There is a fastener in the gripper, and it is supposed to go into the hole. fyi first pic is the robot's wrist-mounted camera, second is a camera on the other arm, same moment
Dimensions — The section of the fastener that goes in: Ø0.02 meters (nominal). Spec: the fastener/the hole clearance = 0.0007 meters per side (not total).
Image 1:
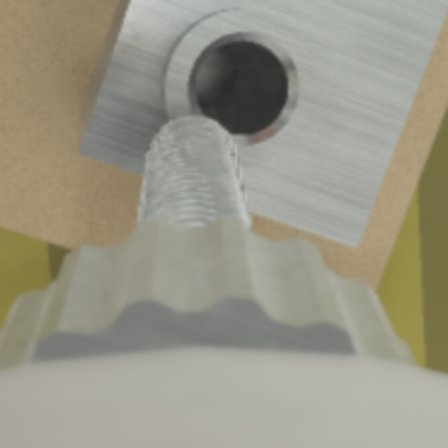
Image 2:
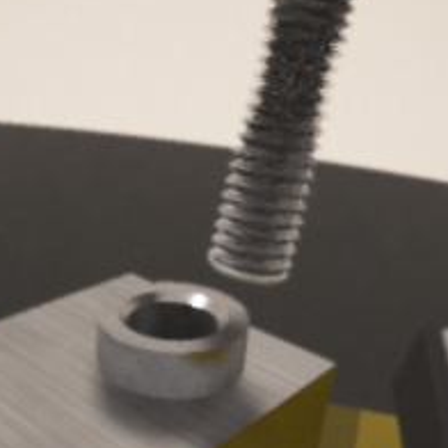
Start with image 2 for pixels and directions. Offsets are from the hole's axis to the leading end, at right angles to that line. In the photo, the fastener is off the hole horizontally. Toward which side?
The right side
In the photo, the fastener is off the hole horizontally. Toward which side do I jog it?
The left side
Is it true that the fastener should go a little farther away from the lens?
No
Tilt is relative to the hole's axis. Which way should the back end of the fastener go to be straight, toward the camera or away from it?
Toward the camera, by 5°.
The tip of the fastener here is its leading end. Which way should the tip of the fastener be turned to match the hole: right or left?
Right
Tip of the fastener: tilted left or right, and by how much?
Left by 8°
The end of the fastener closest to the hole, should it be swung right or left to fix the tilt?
It should be swung right.
